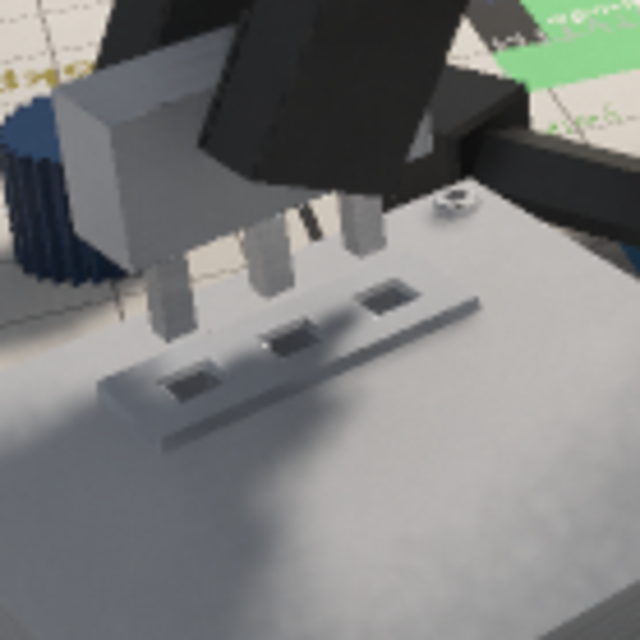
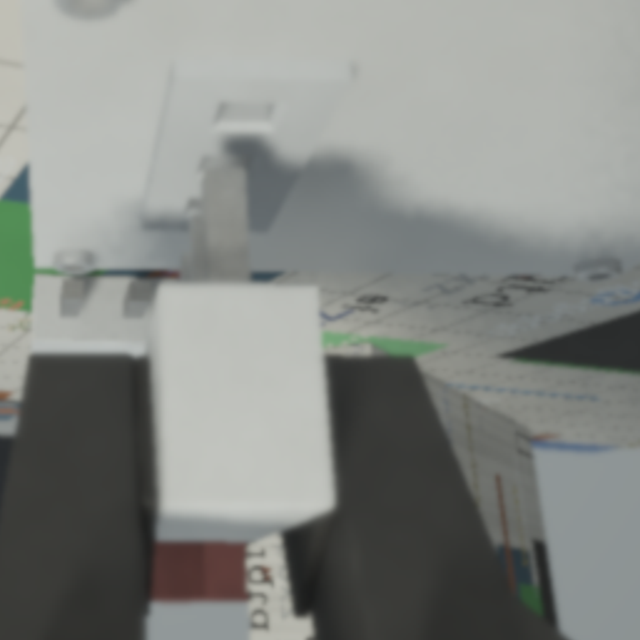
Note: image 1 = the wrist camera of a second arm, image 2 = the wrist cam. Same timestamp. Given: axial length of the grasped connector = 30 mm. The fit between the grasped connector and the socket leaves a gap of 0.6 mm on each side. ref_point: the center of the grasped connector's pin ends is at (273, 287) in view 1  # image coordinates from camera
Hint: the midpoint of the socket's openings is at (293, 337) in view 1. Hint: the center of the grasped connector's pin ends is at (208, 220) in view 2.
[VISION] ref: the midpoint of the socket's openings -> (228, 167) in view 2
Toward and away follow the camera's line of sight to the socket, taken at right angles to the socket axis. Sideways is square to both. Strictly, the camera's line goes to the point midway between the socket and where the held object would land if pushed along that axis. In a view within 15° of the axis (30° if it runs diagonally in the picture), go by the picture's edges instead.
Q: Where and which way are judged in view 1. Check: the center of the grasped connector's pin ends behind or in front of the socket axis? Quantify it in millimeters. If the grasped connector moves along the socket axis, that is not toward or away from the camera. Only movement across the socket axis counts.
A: 1.8 mm behind

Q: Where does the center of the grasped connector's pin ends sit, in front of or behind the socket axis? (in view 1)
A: Behind

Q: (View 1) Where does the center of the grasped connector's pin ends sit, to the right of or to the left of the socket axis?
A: Left

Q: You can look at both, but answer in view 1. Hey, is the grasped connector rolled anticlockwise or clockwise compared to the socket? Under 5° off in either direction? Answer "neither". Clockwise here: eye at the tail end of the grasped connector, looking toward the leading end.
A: neither
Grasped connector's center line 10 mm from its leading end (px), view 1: (262, 210)
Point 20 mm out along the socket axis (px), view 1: (272, 181)
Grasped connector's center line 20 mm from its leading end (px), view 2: (216, 416)
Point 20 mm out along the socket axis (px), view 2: (237, 355)
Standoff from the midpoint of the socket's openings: 5.8 mm
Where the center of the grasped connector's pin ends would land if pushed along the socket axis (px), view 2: (206, 169)
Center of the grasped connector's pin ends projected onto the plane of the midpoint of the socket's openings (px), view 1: (279, 331)

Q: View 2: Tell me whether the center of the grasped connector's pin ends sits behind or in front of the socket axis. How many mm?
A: 0.2 mm behind
